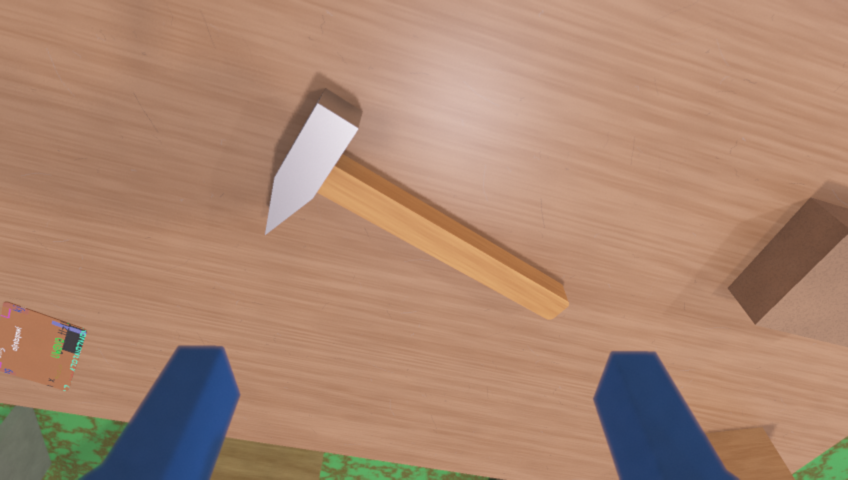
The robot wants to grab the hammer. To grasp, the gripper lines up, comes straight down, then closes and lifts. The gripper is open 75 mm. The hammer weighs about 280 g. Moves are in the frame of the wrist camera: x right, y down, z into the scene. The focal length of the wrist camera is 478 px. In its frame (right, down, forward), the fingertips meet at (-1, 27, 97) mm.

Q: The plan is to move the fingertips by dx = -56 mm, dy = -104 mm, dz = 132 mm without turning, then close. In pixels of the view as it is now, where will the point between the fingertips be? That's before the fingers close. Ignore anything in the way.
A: (304, 81)

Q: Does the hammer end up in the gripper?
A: No.

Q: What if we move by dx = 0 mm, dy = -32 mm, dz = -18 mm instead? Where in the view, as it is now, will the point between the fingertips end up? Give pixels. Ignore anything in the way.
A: (416, 211)

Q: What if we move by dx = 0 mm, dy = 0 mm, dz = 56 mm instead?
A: (419, 325)

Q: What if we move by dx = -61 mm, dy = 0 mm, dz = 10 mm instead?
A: (146, 361)

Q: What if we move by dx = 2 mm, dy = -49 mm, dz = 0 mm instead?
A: (427, 132)

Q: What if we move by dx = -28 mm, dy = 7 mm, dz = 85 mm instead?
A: (347, 330)

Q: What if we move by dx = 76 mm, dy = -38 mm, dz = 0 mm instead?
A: (792, 187)

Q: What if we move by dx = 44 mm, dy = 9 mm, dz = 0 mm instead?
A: (634, 417)

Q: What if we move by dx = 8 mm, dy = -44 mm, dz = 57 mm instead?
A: (445, 188)
